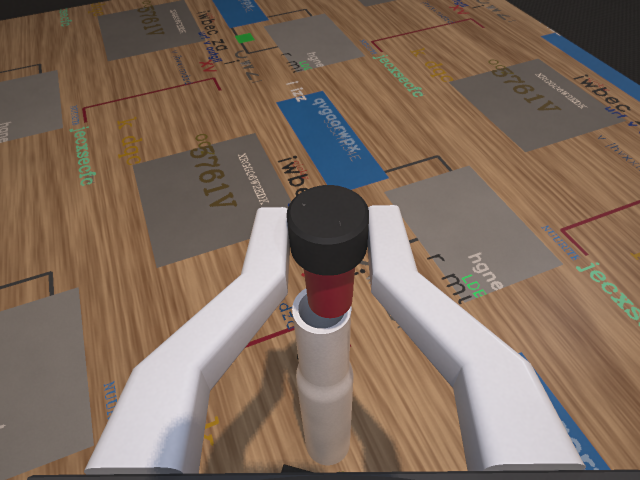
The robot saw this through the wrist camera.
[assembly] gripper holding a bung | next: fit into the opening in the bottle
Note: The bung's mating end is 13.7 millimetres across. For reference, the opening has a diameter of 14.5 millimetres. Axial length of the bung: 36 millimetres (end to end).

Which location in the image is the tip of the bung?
(330, 299)
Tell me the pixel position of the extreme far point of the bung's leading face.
(329, 281)
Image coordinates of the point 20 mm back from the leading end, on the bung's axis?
(328, 254)
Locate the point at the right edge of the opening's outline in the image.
(345, 307)
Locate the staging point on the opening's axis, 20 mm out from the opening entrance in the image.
(319, 268)
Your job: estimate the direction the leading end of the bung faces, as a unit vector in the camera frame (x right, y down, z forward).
[0.03, 0.66, 0.75]
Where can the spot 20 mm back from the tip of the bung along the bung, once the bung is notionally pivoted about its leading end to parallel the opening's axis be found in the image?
(329, 254)
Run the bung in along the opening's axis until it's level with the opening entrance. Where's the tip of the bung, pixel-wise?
(330, 319)
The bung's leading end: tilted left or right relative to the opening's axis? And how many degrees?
0 degrees
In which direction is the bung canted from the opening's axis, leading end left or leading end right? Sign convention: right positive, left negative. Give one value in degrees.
0
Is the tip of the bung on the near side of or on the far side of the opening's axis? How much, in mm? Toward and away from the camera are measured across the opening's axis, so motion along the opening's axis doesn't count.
4.3 mm to the near side
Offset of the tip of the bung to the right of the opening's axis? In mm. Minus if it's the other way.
2.6
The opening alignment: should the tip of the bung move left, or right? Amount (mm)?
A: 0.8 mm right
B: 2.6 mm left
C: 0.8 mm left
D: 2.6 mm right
B
